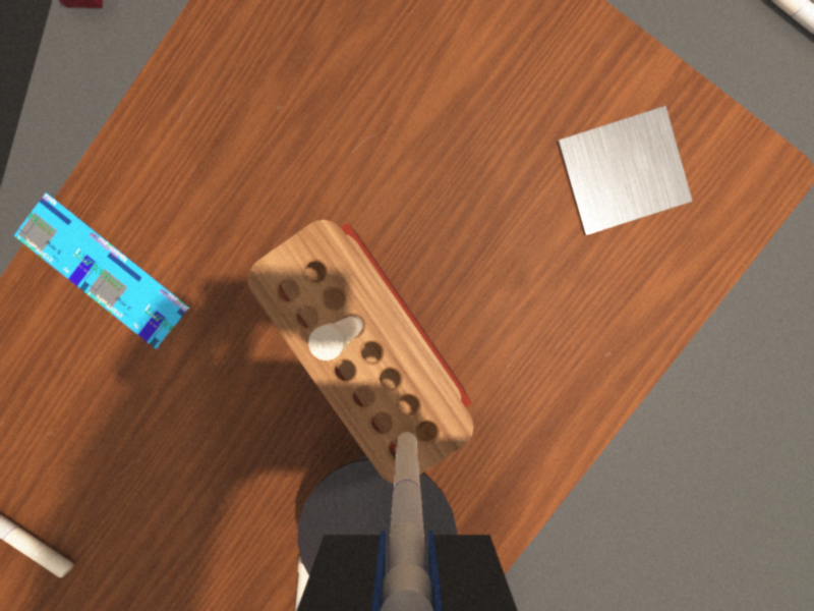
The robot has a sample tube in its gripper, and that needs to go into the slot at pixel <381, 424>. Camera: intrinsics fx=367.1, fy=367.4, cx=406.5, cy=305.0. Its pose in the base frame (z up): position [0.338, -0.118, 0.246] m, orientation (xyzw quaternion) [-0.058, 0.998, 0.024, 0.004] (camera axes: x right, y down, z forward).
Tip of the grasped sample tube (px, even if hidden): (406, 441)
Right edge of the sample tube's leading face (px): (415, 442)
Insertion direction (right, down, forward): [0.01, -0.05, 1.00]
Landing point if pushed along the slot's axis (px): (407, 438)
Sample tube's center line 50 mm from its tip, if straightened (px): (405, 508)
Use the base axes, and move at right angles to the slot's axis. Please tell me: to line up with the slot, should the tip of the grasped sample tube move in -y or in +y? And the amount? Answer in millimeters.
-y, 5.3 mm
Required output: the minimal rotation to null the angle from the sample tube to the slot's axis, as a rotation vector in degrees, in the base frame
[-3, 0, 0]
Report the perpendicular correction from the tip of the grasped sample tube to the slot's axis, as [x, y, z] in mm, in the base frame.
[12.2, -5.3, 0.0]
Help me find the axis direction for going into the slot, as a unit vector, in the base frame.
[0.00, 0.00, -1.00]
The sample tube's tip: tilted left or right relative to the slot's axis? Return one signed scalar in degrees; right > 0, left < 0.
-0.3
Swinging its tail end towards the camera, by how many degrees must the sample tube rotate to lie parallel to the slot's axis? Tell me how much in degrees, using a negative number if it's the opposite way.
-2.7
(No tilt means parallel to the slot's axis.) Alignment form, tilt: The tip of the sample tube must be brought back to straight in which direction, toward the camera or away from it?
The tip must be brought back 2.7° toward the camera.
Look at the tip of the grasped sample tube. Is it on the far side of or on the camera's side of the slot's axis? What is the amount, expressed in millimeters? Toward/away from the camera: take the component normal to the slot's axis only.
Far side, 5.3 mm
